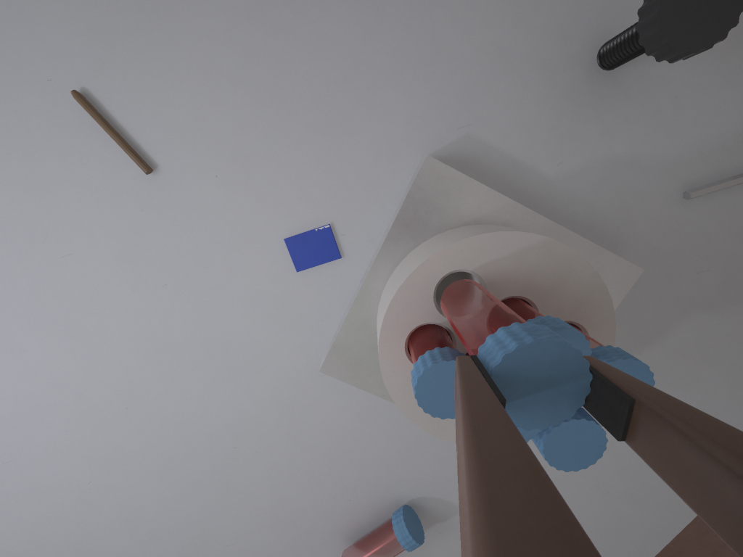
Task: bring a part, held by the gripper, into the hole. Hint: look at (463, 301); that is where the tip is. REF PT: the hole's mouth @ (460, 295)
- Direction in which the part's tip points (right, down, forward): [0.00, -0.25, 0.97]
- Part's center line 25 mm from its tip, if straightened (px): (476, 316)
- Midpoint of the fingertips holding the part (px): (520, 371)
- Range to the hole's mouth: 21.2 cm
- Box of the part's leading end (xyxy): [442, 281, 484, 320]
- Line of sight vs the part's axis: 25.2°
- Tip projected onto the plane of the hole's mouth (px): (458, 296)
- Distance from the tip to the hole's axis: 1.0 mm
